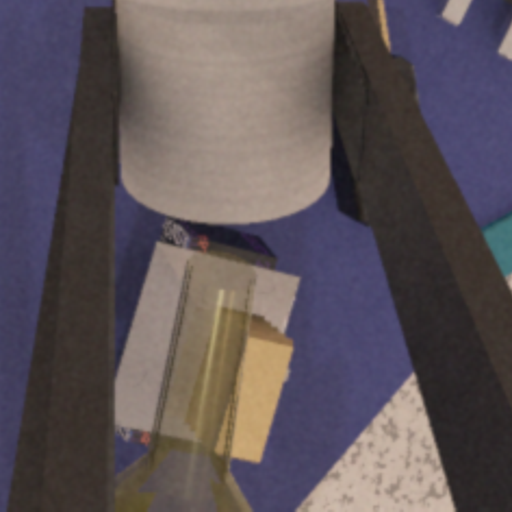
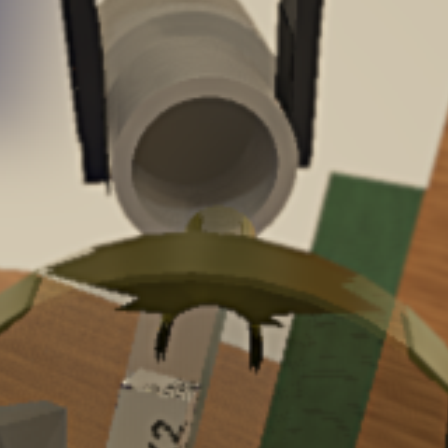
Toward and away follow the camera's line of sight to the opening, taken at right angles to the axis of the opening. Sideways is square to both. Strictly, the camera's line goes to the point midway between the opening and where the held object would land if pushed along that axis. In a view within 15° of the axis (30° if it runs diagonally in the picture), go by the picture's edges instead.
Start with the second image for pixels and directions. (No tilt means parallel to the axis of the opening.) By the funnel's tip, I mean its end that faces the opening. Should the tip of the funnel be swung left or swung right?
It should be swung left.

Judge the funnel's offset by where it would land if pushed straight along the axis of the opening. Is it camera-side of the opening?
No.

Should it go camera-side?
Yes.
